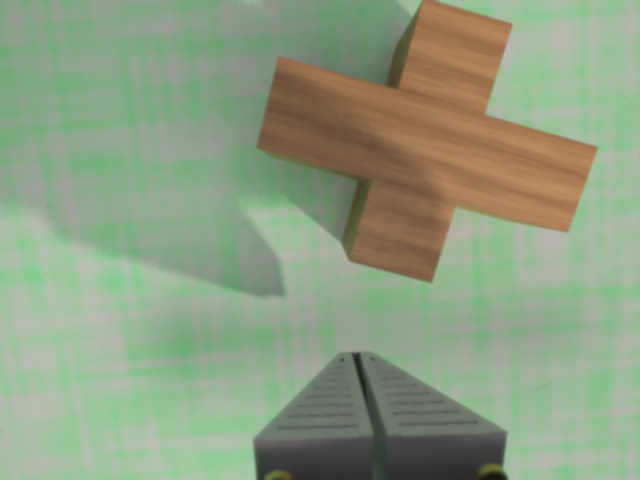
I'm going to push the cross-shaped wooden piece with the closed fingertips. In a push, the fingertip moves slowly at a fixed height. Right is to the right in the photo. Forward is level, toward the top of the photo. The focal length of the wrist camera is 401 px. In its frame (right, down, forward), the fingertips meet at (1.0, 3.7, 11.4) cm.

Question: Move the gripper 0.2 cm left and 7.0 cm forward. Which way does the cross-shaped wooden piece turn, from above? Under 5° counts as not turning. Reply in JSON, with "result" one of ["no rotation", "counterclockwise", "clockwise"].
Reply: {"result": "clockwise"}

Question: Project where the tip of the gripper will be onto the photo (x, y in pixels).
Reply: (349, 116)

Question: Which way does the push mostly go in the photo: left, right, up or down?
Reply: up

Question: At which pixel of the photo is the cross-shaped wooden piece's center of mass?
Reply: (412, 152)

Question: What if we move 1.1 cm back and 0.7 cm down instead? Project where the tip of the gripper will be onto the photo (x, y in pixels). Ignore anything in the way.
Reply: (352, 393)
